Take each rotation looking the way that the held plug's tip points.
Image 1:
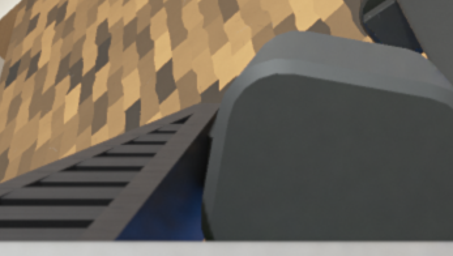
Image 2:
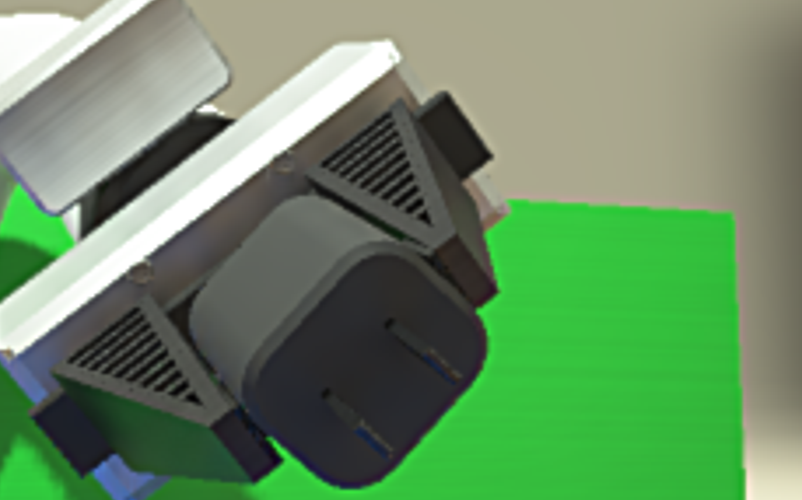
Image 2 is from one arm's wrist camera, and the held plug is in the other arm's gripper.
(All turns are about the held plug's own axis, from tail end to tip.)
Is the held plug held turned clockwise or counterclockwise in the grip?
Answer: clockwise
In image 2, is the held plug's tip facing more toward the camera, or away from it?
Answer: toward
